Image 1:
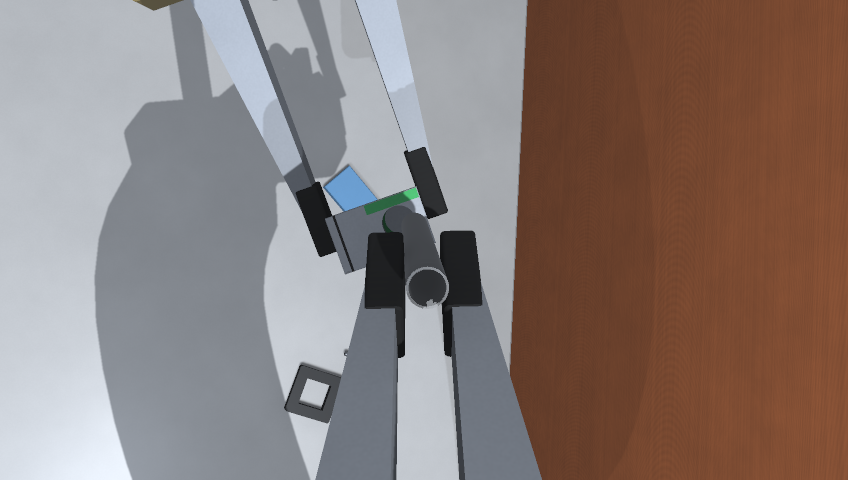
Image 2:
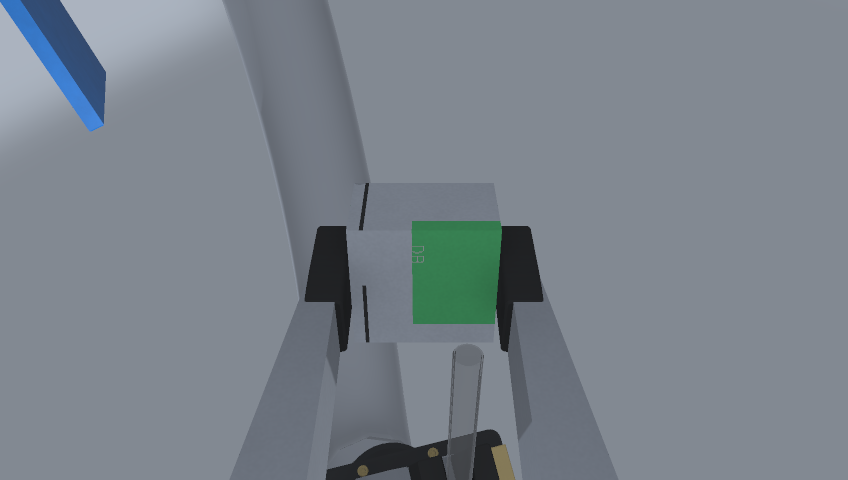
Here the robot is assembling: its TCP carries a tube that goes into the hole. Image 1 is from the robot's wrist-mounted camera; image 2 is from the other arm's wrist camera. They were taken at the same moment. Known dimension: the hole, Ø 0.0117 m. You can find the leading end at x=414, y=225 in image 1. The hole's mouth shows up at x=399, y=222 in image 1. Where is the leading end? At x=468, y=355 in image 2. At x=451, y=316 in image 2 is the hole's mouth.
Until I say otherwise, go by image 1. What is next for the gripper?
Tilt the tube's tail end 4.5° up in the image, pivoting on its leading end. Shift the tube 5.1 mm left. Then slide it straight in.
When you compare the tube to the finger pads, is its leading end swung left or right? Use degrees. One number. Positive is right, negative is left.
-2.0
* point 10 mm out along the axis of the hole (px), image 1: x=398, y=224
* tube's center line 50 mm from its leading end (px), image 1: x=420, y=253
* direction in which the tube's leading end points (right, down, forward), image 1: [-0.04, -0.16, 0.99]
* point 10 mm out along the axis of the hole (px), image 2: x=450, y=346
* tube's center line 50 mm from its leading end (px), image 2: x=460, y=463
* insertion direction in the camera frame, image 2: [0.00, -0.83, -0.56]
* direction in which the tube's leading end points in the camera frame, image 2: [0.01, -0.78, -0.63]
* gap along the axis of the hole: 15.0 mm
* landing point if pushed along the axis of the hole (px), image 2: x=470, y=311
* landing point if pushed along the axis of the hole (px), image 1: x=414, y=222
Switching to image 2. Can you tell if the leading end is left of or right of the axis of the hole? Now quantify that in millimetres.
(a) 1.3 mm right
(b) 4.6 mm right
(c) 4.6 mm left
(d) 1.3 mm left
b
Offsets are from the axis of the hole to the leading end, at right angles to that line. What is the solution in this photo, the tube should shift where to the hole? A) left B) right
A
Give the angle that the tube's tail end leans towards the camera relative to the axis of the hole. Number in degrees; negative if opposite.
-4.6
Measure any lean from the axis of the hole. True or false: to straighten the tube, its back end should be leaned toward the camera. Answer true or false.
true
